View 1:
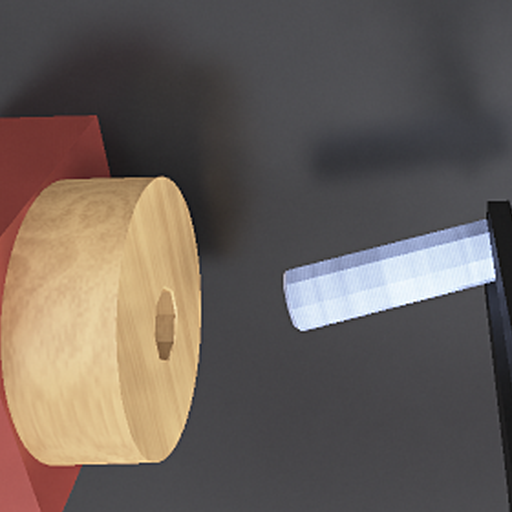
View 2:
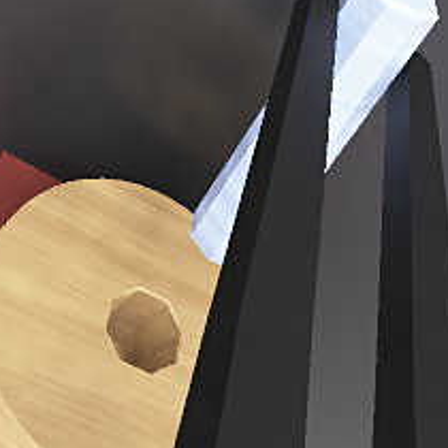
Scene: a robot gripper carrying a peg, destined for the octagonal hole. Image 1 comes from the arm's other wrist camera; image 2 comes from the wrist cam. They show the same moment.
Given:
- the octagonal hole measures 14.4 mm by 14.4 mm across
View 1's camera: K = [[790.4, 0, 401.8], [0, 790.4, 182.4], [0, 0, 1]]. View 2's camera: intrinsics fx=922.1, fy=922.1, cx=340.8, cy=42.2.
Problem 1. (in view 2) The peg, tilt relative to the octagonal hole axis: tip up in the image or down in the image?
down
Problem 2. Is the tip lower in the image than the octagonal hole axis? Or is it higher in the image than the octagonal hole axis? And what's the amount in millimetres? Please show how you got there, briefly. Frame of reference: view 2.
Tip at x=224, y=240, octagonal hole at x=145, y=329
Gap along the axis ≈ 25.6 mm
Pushed straight in, it lands at x=141, y=306
Its miss has a component of 21.0 px up in the image
Scale that way ≈ 5.62 px/mm
Offset = 21.0 / 5.62 = 3.7 mm
Final answer: higher, 3.7 mm
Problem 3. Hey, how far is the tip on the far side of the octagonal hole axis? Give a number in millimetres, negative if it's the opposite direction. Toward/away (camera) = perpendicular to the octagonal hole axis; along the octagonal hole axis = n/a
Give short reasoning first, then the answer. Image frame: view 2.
View 2: tip at x=224, y=240, octagonal hole at x=145, y=329
View 1: tip at x=290, y=302, octagonal hole at x=166, y=324
Let g be the gap along the axis, d the offset away from view 2's camera, and s the offset downward in view 2
s ≈ -3.7 mm
In view 2 it looks 18.1 mm out along the axis: 0.64 g + 0.76 d + 0.01 s = 18.1
In view 1 it looks 25.1 mm out along the axis: 0.96 g + 0.28 d + 0.03 s = 25.1
Solving: g = 25.6 mm, d = 2.3 mm
Final answer: +2.3
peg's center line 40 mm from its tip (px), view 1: x=472, y=254
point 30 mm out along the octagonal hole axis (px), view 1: x=310, y=320
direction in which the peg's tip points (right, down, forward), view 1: [-0.97, 0.25, -0.03]
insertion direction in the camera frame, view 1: [-1.00, 0.03, 0.00]
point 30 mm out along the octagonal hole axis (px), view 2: x=246, y=252
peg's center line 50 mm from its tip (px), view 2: x=381, y=15
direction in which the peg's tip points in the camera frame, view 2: [-0.50, 0.74, 0.46]
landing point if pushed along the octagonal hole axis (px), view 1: x=169, y=305
